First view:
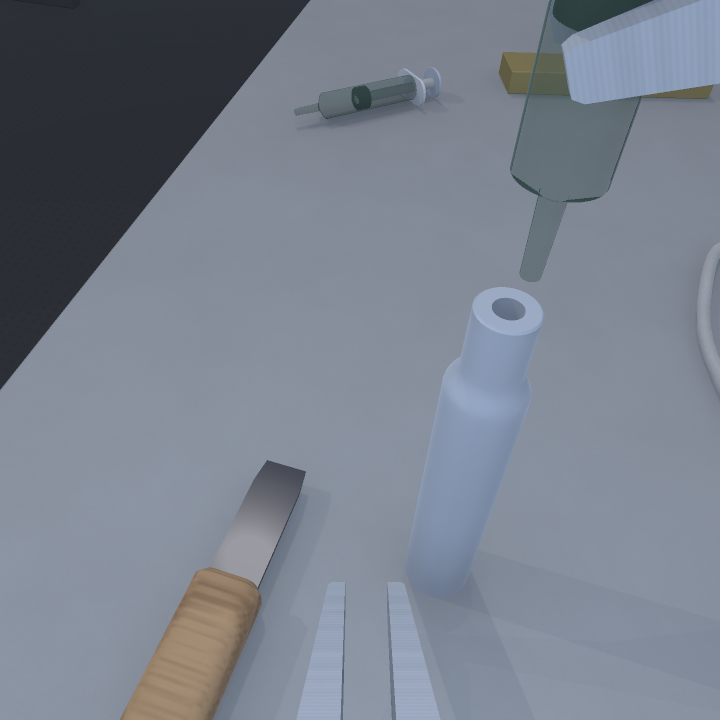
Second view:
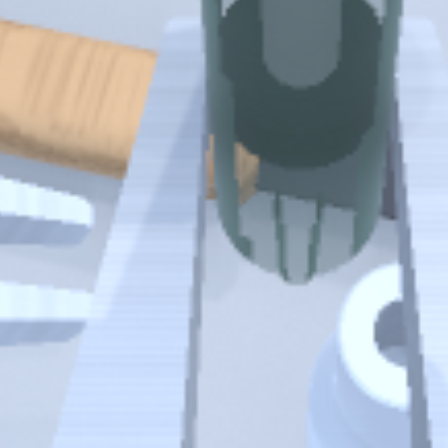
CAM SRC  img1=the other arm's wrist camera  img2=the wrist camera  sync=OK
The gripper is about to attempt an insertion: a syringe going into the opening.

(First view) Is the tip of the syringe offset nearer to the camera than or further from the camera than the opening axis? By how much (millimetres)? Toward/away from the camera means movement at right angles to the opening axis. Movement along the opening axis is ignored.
Nearer, 10.4 mm

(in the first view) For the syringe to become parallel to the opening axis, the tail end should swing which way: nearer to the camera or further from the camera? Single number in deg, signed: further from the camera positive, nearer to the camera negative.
0.0

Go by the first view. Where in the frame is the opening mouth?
(508, 308)

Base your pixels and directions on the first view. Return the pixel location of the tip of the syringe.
(530, 275)

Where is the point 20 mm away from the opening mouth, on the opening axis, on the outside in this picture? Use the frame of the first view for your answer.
(534, 217)

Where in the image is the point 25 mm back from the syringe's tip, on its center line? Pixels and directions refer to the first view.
(574, 124)

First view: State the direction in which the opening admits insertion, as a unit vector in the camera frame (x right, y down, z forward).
[-0.05, 0.69, 0.72]

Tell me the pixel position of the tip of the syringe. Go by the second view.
(297, 265)

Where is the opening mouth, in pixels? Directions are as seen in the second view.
(405, 332)

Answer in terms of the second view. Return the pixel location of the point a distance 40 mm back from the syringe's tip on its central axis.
(300, 75)

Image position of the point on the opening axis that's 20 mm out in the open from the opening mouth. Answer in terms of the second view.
(417, 259)

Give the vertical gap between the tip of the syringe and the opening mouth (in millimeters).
16.3 mm

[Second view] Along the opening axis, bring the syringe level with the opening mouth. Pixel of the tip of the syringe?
(296, 324)

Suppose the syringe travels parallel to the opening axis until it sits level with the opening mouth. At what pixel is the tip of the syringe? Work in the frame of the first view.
(508, 348)
